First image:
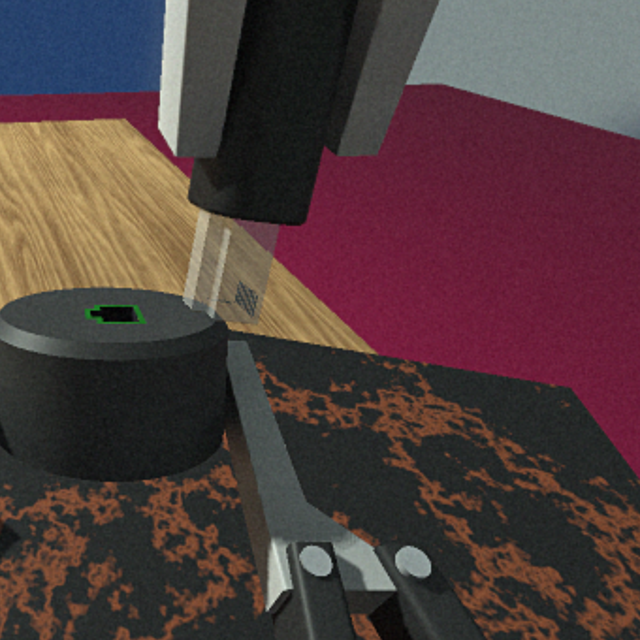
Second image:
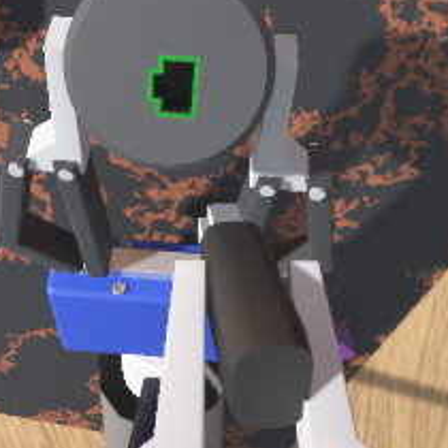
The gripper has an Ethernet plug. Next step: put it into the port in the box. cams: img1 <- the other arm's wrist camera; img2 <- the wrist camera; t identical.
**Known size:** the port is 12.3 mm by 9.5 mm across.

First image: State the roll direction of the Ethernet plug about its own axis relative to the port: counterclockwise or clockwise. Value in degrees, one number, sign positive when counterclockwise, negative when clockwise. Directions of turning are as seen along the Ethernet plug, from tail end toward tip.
4

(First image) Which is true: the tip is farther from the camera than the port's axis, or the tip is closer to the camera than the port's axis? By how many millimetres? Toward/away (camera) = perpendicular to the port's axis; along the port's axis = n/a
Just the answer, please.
Closer, 27.9 mm

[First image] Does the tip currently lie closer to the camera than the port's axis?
Yes

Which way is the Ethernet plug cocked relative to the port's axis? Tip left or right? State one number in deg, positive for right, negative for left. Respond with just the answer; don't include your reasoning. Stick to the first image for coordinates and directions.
-8

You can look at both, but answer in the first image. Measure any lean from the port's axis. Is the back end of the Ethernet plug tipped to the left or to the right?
right

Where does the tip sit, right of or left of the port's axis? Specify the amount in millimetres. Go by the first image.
Right, 17.8 mm

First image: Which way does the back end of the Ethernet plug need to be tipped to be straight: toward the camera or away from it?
The back end needs to be tipped away from the camera.

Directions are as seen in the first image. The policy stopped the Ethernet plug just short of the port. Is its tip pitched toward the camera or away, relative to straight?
Its tip is pitched away from the camera.
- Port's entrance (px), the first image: [118, 314]
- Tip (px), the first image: [221, 310]
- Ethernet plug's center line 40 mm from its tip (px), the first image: [279, 31]
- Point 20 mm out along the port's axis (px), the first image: [119, 218]
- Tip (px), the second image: [221, 225]
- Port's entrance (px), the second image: [177, 87]
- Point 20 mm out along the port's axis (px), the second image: [172, 107]
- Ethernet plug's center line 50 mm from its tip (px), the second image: [264, 364]
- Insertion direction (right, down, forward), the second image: [0.03, -0.36, 0.93]
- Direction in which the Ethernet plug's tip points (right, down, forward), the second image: [-0.11, -0.42, 0.90]
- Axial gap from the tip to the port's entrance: 8.8 mm
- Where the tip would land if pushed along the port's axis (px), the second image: [220, 211]
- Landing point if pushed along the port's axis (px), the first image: [219, 365]

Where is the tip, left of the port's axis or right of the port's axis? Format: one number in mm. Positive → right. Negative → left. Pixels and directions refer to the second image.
11.9
